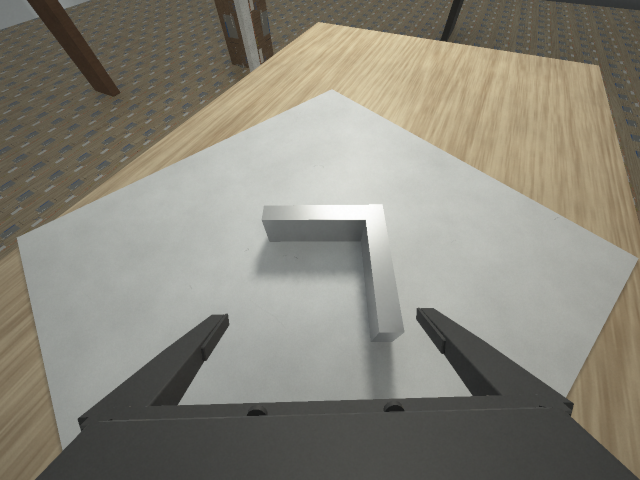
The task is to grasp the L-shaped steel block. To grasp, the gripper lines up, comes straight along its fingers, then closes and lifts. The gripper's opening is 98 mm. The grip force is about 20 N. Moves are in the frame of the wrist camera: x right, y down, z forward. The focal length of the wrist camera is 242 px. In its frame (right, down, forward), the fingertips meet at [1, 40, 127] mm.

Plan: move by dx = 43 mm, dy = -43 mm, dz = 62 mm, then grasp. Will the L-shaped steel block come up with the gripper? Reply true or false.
true
